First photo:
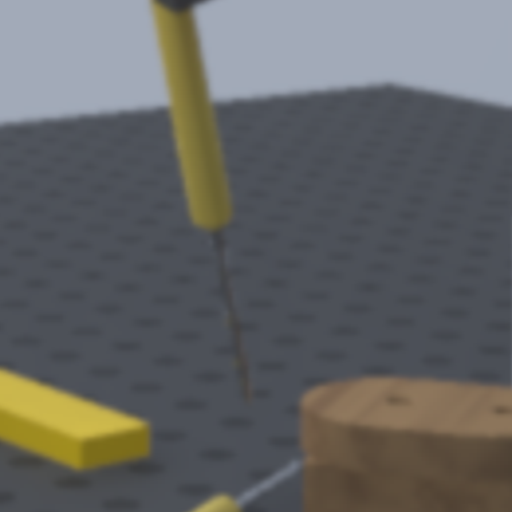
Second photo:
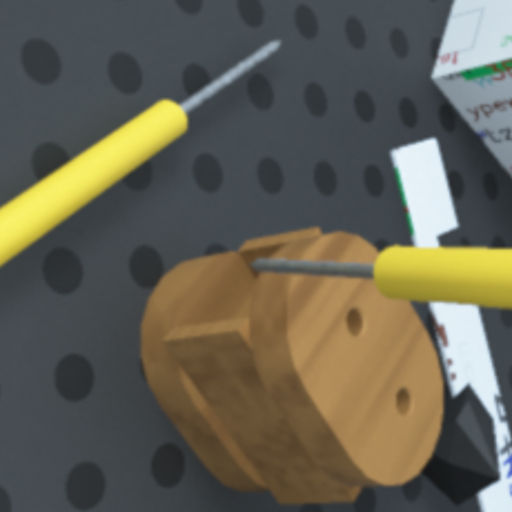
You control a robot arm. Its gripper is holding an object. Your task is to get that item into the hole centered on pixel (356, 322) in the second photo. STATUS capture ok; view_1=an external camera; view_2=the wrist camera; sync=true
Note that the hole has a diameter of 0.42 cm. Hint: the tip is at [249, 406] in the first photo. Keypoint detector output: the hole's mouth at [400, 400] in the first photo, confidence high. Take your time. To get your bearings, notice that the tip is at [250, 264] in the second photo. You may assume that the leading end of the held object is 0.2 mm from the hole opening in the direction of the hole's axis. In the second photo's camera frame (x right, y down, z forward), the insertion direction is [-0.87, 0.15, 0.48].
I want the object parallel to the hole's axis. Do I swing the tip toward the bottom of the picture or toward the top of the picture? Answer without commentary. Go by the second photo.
down
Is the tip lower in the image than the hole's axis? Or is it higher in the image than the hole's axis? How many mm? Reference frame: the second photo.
10.8 mm higher
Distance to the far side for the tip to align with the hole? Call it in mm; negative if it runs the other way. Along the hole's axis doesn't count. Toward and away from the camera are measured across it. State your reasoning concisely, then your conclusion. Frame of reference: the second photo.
The second photo: tip at [250, 264], hole at [356, 322]
The first photo: tip at [249, 406], hole at [400, 400]
Let g be the gap along the axis, d the offset away from the second photo's camera, and s the offset downward in the second photo
s ≈ -10.8 mm
In the second photo it looks -13.6 mm out along the axis: 0.79 g + 0.62 d + 0.02 s = -13.6
In the first photo it looks -23.6 mm across the axis (right is positive): 0.75 d + 0.66 s = -23.6
Solving: g = 0.3 mm, d = -22.0 mm
Answer: 22.0
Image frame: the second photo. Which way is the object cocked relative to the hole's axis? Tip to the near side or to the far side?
far side
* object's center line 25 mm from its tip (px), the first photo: [222, 268]
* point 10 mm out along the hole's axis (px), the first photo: [401, 338]
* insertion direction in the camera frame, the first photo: [0.00, 1.00, 0.09]
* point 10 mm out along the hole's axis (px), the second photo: [408, 315]
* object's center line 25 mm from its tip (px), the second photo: [351, 270]
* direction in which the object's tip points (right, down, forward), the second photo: [-0.68, 0.00, 0.73]
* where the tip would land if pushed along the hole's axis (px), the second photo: [249, 265]
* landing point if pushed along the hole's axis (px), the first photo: [249, 407]
